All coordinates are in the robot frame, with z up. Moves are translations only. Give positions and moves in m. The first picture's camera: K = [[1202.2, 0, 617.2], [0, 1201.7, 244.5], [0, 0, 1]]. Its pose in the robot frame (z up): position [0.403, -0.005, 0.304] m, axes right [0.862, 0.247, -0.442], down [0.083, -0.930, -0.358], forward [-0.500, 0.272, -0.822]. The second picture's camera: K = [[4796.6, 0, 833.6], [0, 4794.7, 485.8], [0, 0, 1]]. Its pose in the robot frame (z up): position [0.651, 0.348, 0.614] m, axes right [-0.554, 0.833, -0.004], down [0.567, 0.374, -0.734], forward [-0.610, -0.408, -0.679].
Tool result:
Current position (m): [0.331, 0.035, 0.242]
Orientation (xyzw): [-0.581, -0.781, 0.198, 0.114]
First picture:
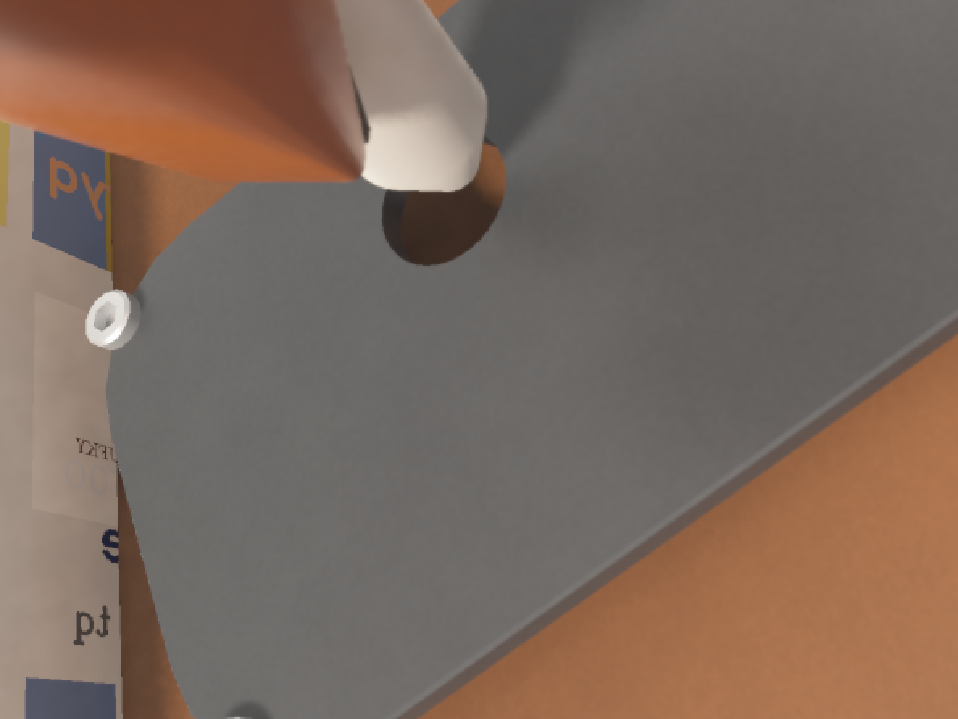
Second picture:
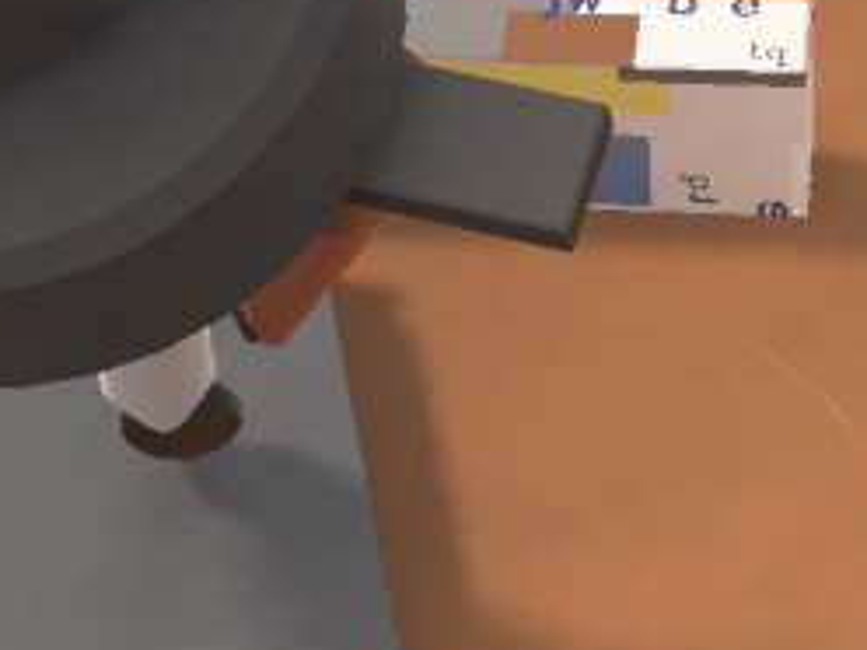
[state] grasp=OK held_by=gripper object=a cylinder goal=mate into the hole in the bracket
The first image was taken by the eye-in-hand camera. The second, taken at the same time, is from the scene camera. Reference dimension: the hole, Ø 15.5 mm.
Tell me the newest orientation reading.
[-0.581, -0.781, 0.198, 0.114]
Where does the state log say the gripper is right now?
[0.331, 0.035, 0.242]
